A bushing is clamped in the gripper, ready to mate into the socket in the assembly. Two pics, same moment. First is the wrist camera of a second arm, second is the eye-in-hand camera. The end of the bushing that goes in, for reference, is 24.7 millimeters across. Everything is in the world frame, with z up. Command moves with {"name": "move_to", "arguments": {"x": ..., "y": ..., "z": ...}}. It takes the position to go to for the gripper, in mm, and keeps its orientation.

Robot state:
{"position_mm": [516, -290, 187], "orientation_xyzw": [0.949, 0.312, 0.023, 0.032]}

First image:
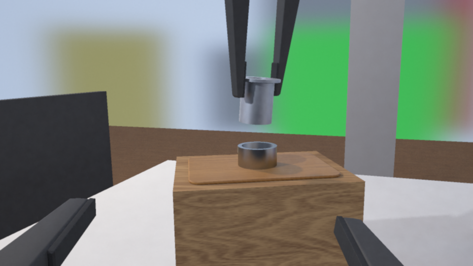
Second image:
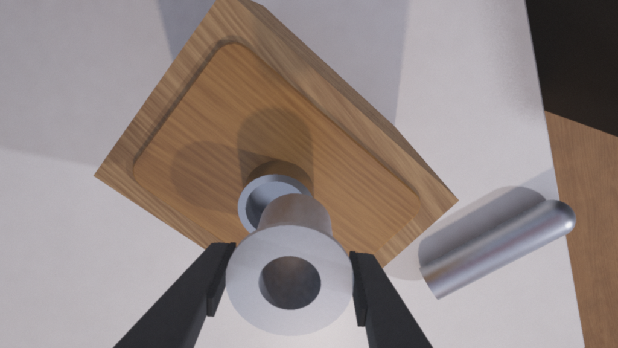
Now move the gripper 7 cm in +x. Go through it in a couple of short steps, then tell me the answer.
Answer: Now at [516, -290, 187]
Move by [70, 0, 0]
x: 516 + 70 = 586
y: -290 + 0 = -290
z: 187 + 0 = 187
Answer: {"name": "move_to", "arguments": {"x": 586, "y": -290, "z": 187}}
